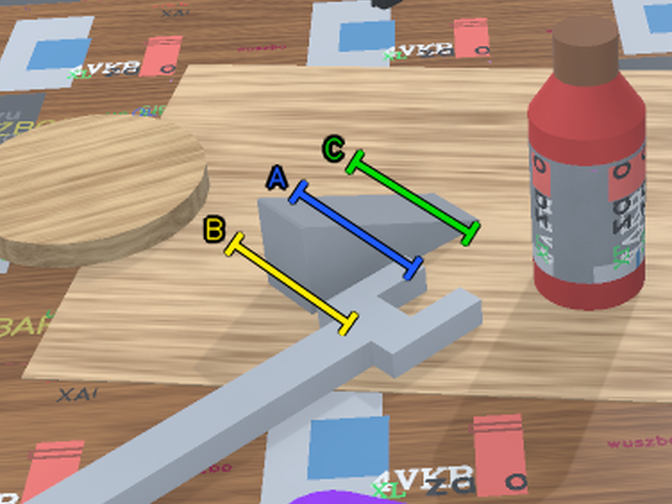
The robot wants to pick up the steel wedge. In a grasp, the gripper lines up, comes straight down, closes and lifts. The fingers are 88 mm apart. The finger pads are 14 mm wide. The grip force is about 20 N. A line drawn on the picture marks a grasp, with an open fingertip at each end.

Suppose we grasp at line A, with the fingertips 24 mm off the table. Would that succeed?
Yes.
